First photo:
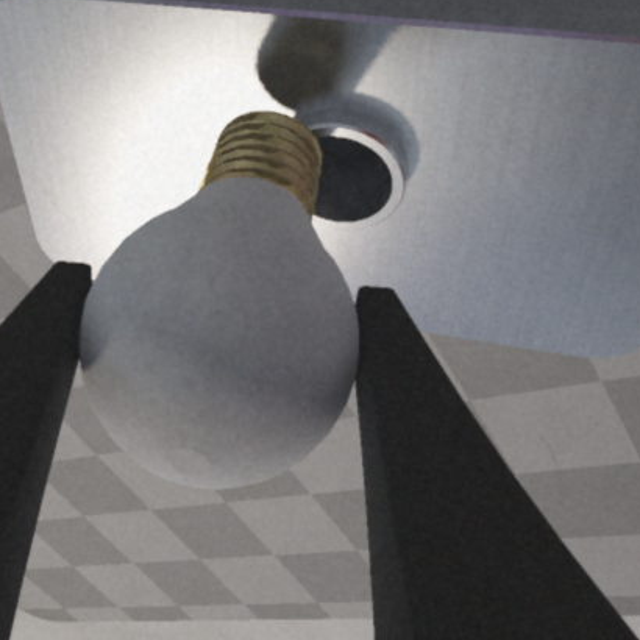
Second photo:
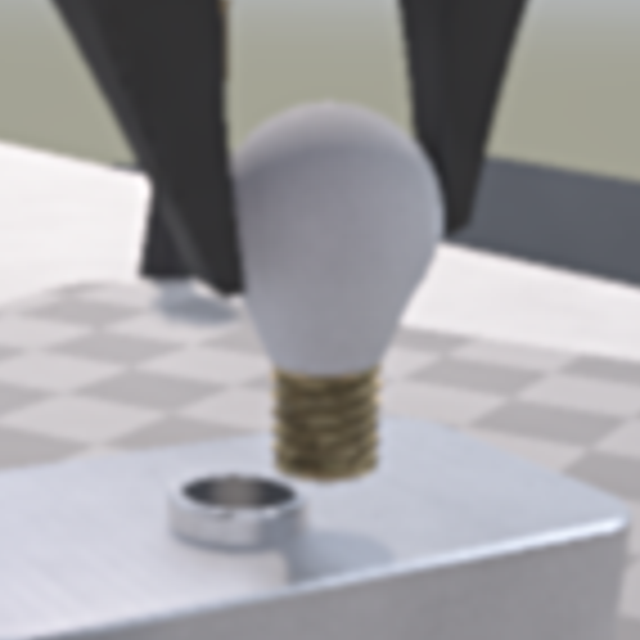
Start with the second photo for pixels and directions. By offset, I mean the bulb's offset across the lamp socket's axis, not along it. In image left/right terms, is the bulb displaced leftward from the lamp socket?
No
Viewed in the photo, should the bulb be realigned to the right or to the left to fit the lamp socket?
Left
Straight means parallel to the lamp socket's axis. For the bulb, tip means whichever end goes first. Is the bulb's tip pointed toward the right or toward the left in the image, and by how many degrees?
Toward the right, 2.7°
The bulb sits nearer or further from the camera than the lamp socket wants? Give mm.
Nearer, 1.1 mm.
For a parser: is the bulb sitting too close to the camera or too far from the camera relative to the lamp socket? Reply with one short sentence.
It is too close to the camera.
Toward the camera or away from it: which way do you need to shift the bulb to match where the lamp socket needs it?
Away
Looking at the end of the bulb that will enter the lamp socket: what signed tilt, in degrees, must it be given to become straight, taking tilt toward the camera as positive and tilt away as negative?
2.2°
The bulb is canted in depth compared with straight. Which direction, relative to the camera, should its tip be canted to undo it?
Toward the camera
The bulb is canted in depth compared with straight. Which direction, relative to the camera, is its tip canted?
Away from the camera
